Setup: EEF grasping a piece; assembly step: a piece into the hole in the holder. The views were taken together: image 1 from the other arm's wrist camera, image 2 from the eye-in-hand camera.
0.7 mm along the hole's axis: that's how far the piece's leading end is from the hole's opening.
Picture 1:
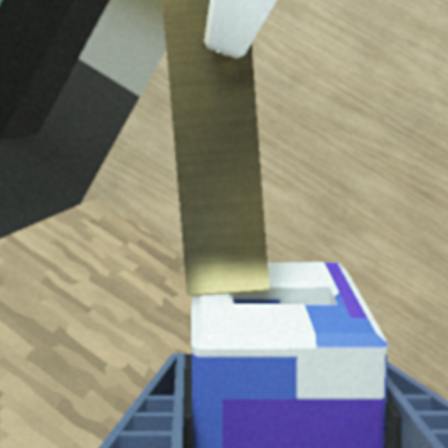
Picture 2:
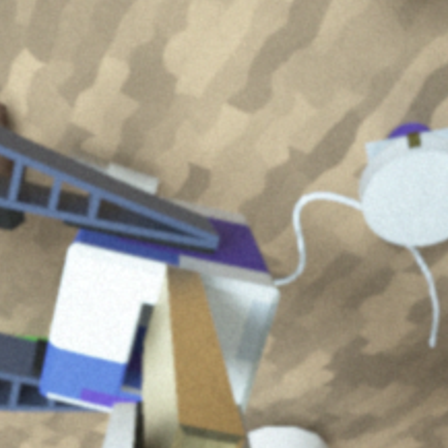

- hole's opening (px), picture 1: (283, 293)
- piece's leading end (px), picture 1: (228, 289)
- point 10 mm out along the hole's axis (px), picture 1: (283, 245)
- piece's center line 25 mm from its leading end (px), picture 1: (218, 169)
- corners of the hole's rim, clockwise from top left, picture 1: (230, 283), (329, 283), (339, 303), (233, 303)
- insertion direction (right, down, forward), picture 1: [0.00, 0.99, 0.12]
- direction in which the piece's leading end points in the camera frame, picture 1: [0.08, 0.99, 0.11]
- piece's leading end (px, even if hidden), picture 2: (171, 306)
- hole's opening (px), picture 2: (157, 355)
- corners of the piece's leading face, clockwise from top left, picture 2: (168, 267), (194, 274), (174, 344), (149, 338)
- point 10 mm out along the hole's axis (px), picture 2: (156, 377)
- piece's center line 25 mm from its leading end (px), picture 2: (175, 350)
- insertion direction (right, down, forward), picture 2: [-0.01, -0.02, 1.00]
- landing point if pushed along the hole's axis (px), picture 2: (171, 305)
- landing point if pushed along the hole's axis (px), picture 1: (228, 292)

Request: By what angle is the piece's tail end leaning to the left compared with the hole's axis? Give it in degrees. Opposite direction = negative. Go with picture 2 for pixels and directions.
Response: -1.4

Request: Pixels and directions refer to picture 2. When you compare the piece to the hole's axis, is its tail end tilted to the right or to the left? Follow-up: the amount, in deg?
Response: right, 1.4°

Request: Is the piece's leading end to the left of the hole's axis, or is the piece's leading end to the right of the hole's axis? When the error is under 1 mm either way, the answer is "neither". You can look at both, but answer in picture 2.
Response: right

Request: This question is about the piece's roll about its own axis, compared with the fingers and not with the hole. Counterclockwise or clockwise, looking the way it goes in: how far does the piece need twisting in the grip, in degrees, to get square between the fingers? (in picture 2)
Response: counterclockwise, 14.6 degrees

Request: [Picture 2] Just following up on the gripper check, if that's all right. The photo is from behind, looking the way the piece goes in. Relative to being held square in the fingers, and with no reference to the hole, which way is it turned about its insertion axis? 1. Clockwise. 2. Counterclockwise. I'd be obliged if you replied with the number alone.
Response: 1

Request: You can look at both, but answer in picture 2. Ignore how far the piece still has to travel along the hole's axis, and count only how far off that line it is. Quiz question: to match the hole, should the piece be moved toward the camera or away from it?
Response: Away from it

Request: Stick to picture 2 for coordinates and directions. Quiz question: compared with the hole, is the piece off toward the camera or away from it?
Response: Toward it

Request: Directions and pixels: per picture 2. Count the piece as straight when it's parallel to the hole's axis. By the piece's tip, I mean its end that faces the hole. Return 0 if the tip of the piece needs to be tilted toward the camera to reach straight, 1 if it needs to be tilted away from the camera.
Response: 0

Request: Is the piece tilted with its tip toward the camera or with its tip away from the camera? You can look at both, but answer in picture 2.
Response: It's tilted 4.3° with its tip away from the camera.

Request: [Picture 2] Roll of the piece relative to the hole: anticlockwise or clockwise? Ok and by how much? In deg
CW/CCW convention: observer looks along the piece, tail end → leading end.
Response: clockwise, 1.2°
